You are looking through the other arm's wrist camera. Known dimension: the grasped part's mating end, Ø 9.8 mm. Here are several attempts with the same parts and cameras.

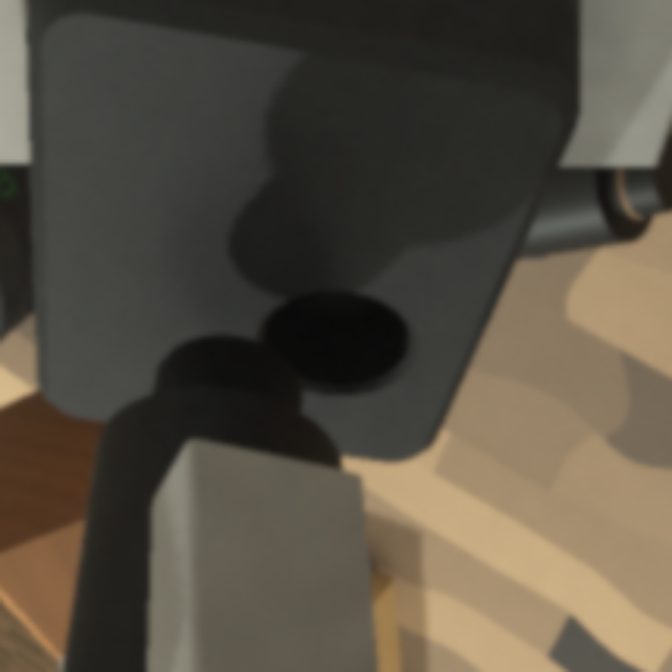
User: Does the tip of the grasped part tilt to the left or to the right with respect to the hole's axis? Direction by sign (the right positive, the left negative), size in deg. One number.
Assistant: 0

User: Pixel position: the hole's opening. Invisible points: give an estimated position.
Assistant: (336, 346)

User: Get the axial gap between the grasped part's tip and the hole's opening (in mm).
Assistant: 5.2

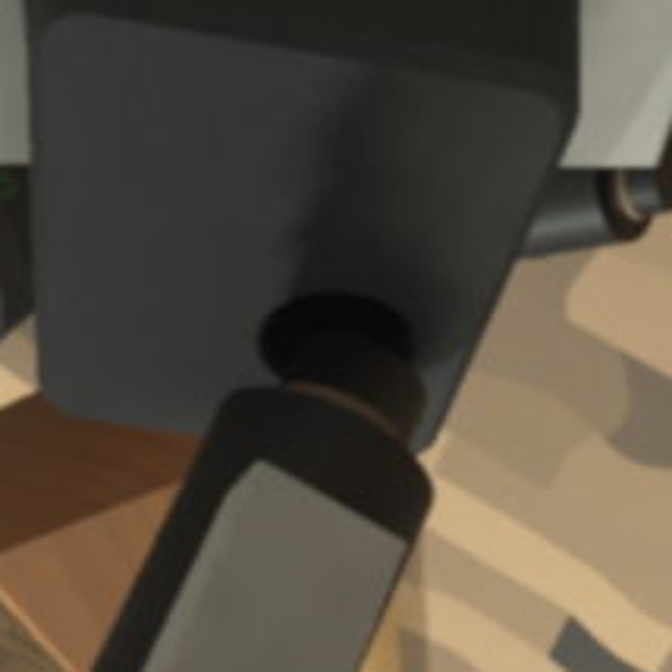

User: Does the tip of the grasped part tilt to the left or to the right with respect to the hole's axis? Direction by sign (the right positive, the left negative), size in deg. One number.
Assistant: 19

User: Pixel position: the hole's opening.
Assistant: (336, 346)

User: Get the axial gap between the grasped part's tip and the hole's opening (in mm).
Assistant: 1.8
